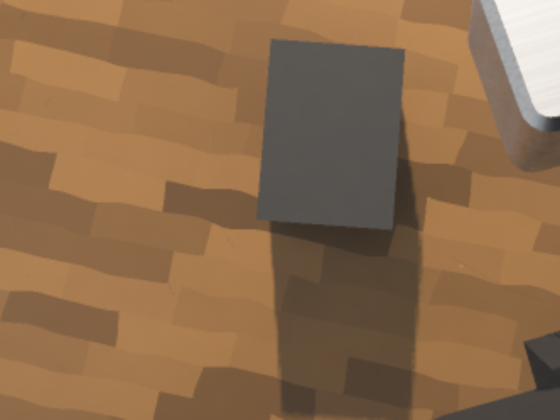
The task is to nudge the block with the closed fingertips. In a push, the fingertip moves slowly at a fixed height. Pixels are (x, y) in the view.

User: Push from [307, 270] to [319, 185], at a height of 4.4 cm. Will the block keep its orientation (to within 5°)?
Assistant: Yes.
